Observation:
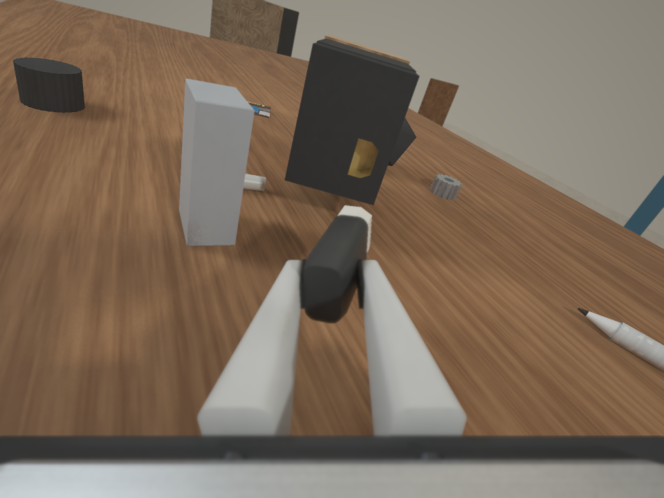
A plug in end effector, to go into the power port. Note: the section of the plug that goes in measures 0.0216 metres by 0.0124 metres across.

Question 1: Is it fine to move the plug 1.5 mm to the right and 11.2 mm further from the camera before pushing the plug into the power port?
Not yet. That move goes the wrong way. Tilt the plug's back end 11.2 degrees to the right and 2.8 degrees further from the camera, pivoting on its tip. Turn it 14.9 degrees clockwise, as seen from its back end. Shift the plug 1.5 mm to the right and 11.2 mm nearer to the camera. Then guide it straight in.
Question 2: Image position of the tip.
(357, 229)
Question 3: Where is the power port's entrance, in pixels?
(363, 160)
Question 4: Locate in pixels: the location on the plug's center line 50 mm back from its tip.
(325, 289)
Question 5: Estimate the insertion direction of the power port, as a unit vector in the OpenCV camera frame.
[0.08, -0.51, 0.85]
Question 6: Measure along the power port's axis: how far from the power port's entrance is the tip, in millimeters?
66.1 mm
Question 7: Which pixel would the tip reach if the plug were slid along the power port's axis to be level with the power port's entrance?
(360, 178)
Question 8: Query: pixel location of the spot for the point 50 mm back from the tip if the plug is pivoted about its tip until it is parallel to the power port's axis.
(353, 298)
